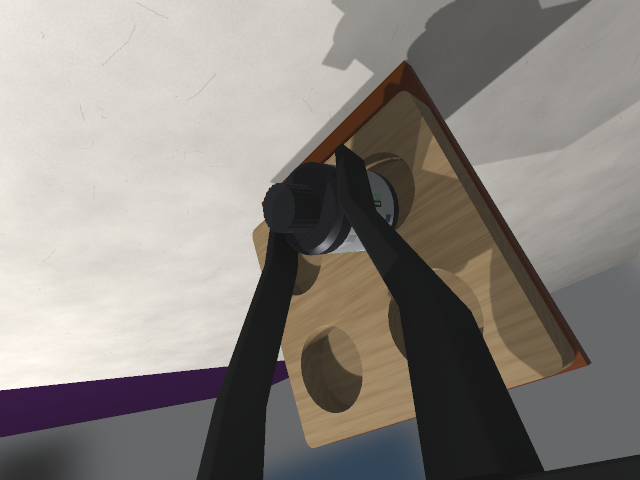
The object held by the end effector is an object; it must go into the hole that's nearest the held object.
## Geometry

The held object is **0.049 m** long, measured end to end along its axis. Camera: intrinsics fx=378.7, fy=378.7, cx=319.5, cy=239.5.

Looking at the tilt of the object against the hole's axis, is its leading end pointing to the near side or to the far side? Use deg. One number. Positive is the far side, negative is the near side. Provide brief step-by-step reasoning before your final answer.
If it were straight, the object would be seen about 39° from end-on
It's seen about 37° from end-on
Its back end leans 39 - 37 = 2° to the near side, so its leading end points to the far side
Answer: 2

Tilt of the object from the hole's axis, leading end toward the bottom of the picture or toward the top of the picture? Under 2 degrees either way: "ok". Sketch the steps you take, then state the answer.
Leading end at x=367, y=211
30 mm back along its center line: x=318, y=209
If it were straight, that would be at x=318, y=198
The difference has a component of 10.5 px toward the bottom of the picture
At about 2.73 px/mm, that's 10.5 / 2.73 = 3.8 mm
Its back end leans asin(3.8 / 30) = 7° that way, so its leading end points toward the top of the picture
Answer: up

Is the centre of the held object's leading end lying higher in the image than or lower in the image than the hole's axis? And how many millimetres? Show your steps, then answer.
Leading end at x=367, y=211, hole at x=375, y=195
Gap along the axis ≈ 3.3 mm
Pushed straight in, it lands at x=372, y=212
Its miss has a component of 16.8 px toward the bottom of the picture
Scale that way ≈ 2.34 px/mm
Offset = 16.8 / 2.34 = 7.2 mm
Answer: lower, 7.2 mm

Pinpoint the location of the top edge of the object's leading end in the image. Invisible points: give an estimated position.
x=375, y=176

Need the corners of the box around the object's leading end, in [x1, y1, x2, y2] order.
[341, 176, 397, 245]

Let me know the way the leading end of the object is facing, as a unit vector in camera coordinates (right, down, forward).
[0.69, -0.03, 0.72]
